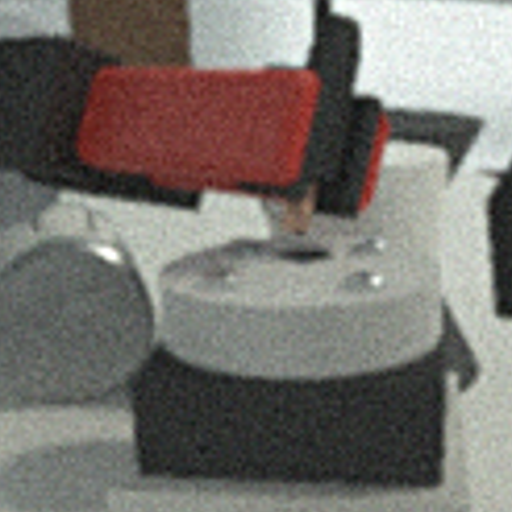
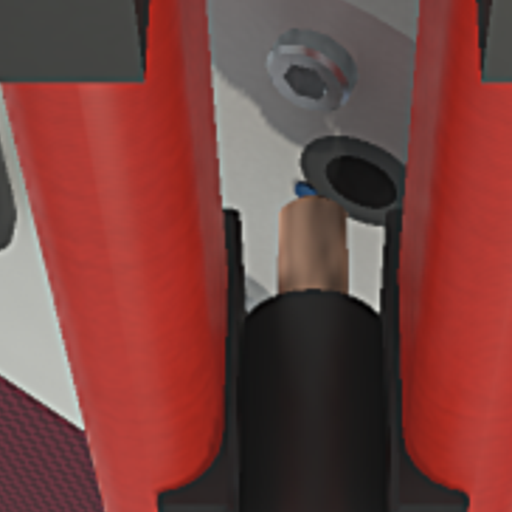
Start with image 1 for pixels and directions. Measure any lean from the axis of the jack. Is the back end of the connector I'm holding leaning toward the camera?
No.
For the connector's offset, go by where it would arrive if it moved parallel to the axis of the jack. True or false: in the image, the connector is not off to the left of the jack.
False
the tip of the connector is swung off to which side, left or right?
left
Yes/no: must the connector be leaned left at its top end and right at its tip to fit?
yes
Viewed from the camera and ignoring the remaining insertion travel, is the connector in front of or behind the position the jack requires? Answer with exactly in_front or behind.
in_front
